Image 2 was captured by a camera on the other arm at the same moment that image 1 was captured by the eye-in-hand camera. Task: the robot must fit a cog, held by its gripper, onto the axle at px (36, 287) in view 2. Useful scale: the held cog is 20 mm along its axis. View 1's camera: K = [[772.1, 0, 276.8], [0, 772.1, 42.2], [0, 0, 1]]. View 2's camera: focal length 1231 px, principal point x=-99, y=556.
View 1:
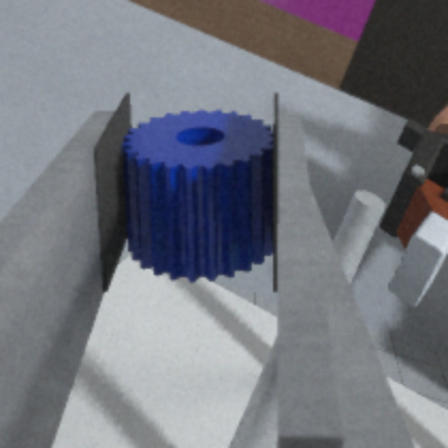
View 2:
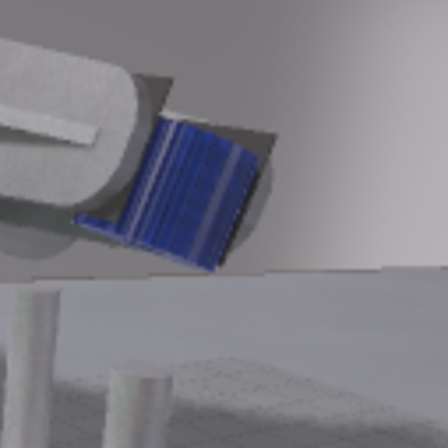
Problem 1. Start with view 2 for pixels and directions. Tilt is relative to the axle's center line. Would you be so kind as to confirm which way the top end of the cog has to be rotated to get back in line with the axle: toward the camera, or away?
Toward
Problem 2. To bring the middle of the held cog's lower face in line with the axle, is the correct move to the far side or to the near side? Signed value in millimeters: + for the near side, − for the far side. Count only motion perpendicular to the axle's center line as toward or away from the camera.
17.0
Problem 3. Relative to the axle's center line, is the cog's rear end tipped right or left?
Right
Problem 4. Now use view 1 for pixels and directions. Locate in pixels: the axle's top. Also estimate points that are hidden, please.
x=319, y=293
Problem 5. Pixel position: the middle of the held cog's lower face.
x=203, y=240
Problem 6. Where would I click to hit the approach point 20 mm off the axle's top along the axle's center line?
x=359, y=202
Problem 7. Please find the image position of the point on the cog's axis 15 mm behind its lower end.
x=201, y=162
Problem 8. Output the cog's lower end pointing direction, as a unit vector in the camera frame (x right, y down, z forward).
[0.00, 0.96, 0.27]
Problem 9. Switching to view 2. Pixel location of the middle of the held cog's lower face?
x=142, y=247
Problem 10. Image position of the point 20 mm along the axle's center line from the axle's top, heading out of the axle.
x=46, y=162
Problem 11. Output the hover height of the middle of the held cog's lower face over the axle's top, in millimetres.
4.7 mm
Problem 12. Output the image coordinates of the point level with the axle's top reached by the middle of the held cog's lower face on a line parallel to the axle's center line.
x=139, y=273
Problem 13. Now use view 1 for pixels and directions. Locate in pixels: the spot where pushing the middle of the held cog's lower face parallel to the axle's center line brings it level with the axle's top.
x=194, y=262
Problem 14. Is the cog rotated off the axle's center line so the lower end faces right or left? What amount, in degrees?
Right, 20°
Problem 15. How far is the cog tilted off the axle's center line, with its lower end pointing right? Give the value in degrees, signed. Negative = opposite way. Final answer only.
20
